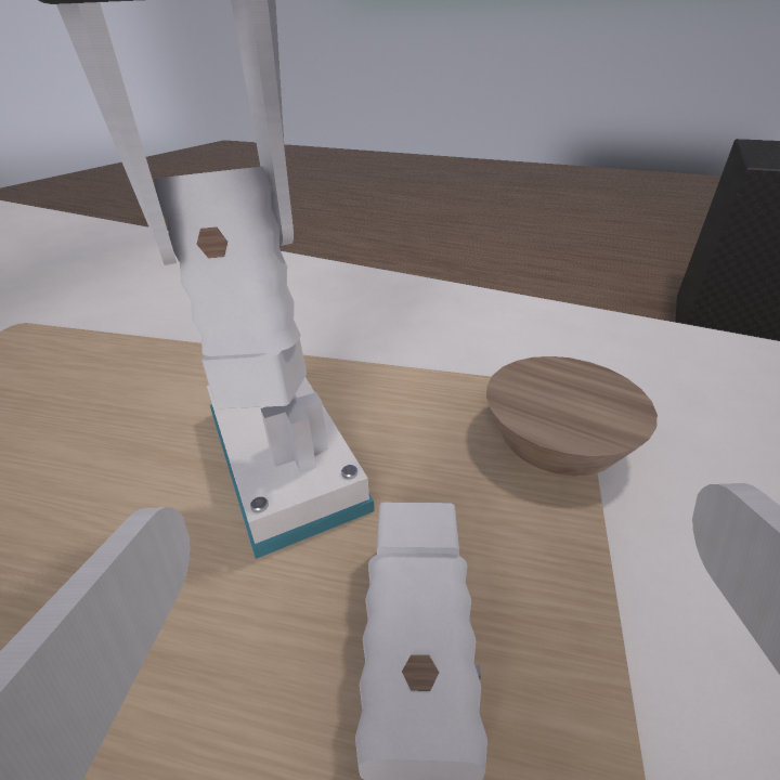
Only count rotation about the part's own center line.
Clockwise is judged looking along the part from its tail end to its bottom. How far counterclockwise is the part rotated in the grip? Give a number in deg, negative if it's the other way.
-31

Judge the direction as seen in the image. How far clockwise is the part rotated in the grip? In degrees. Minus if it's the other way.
31

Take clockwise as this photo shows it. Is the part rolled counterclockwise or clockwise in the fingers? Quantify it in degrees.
31 deg clockwise
